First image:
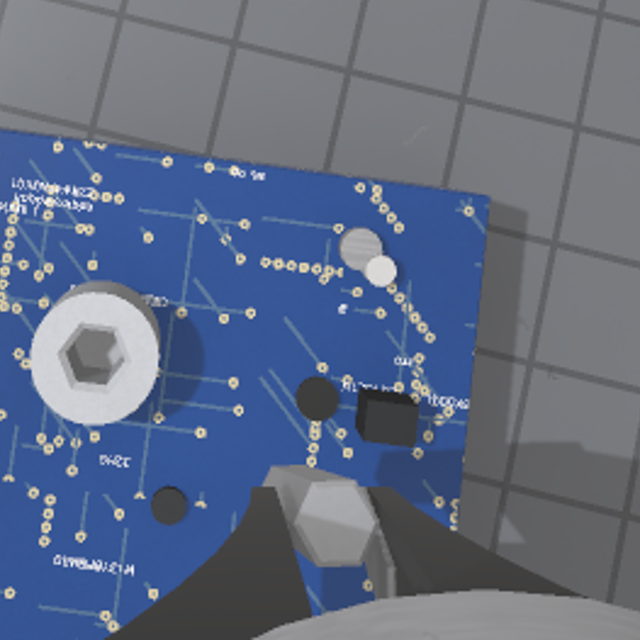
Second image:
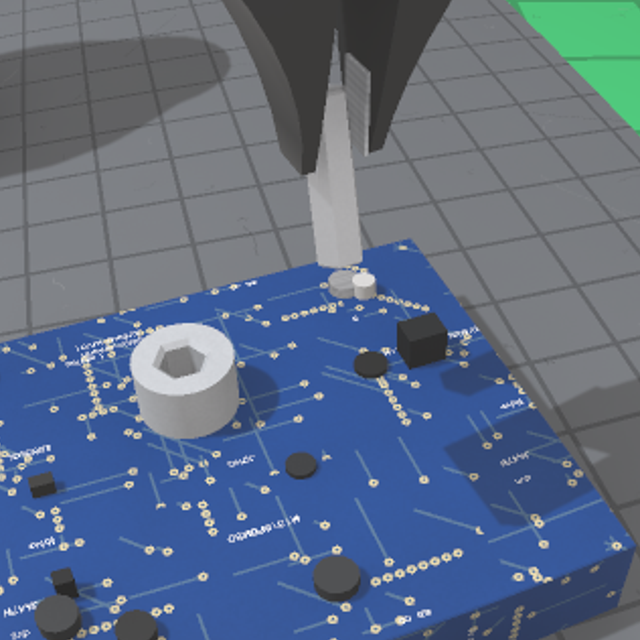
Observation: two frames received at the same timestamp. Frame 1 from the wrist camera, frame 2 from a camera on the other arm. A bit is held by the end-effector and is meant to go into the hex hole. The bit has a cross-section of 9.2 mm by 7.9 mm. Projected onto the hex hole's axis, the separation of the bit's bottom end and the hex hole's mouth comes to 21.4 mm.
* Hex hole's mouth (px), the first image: [94, 358]
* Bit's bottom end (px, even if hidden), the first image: [289, 497]
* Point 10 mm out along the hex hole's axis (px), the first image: [88, 374]
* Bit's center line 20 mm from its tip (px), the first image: [317, 512]
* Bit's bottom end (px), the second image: [340, 260]
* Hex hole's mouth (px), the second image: [181, 357]
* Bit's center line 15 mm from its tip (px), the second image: [331, 180]
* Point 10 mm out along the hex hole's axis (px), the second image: [175, 318]
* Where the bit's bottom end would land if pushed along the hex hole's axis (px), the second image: [343, 349]
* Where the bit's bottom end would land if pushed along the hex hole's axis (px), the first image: [273, 445]

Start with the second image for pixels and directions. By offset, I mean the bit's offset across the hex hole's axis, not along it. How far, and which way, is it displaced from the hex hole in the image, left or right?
31 mm right

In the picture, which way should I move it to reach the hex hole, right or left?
left

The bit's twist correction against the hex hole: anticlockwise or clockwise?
The twist correction is clockwise.

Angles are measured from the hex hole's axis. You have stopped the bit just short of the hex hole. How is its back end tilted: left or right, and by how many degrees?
Left, 3°

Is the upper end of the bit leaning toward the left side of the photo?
Yes

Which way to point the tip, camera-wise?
Away from the camera.
